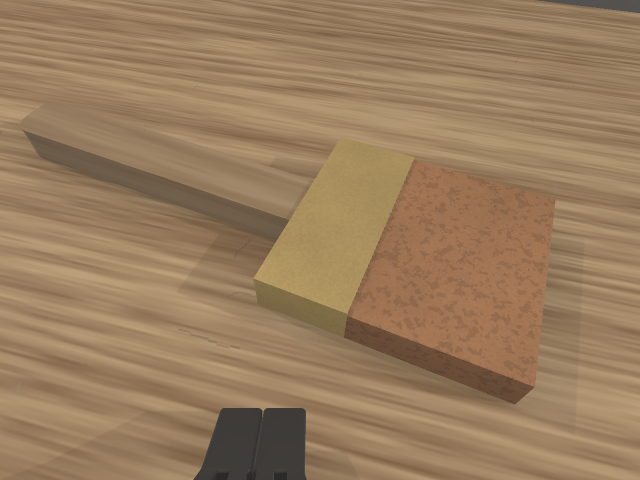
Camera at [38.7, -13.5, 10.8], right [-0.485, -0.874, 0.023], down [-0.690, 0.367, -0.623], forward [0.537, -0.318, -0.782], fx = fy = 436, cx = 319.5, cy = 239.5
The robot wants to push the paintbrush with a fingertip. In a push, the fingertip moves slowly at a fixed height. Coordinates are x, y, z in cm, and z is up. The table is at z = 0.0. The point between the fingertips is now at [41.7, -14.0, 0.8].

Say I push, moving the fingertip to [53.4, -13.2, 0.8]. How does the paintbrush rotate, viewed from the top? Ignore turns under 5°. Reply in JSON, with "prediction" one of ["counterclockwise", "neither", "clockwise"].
{"prediction": "clockwise"}
